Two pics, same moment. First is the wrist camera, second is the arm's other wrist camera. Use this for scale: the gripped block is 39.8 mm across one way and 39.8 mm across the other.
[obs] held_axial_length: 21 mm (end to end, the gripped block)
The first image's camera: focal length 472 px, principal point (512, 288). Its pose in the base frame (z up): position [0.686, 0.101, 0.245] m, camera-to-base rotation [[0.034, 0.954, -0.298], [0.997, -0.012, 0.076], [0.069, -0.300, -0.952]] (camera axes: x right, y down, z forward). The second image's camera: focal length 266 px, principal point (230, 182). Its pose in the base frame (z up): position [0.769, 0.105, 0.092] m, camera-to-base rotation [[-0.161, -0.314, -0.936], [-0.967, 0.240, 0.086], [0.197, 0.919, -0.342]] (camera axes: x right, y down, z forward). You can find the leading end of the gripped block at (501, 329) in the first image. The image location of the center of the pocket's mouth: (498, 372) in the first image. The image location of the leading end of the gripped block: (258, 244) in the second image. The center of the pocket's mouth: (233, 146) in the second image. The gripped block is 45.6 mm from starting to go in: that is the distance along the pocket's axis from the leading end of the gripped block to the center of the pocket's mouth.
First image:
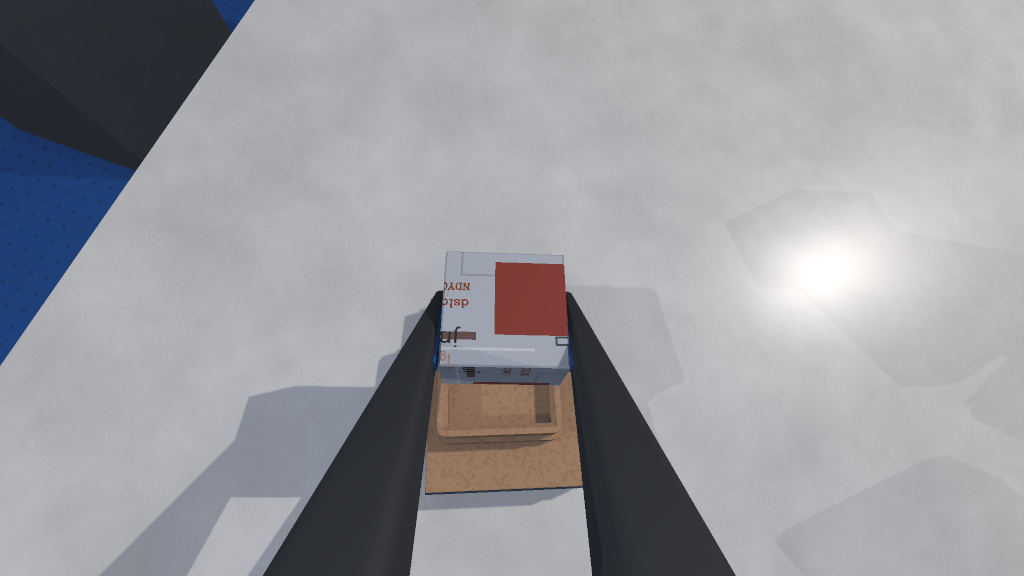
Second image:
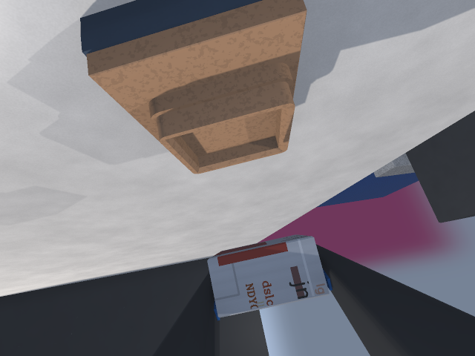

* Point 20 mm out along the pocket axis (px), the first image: (500, 360)
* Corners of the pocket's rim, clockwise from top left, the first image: (448, 325), (545, 323), (552, 422), (447, 425)
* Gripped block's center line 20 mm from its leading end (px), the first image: (505, 307)
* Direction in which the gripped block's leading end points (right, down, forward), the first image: [-0.07, 0.44, 0.89]
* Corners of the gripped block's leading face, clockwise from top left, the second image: (208, 258), (221, 250), (295, 234), (311, 236)
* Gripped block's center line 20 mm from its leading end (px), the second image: (269, 292)
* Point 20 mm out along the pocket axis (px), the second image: (243, 187)
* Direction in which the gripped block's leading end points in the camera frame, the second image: [-0.21, -0.96, 0.19]
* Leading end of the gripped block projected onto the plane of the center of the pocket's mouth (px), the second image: (236, 149)
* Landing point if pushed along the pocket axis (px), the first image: (497, 361)

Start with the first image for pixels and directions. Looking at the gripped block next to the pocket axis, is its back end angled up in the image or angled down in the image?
Up

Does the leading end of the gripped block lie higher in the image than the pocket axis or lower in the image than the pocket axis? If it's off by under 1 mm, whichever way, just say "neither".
Higher

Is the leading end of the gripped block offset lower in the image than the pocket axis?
No

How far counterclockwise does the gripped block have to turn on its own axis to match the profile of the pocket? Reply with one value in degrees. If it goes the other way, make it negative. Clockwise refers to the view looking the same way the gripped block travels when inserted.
+2.4

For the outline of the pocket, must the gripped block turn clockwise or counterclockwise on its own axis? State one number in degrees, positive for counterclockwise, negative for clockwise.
+2.4

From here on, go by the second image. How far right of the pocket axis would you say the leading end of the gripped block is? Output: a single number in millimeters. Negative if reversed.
+0.7

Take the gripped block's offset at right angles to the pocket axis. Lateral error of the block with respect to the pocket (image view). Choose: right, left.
Right
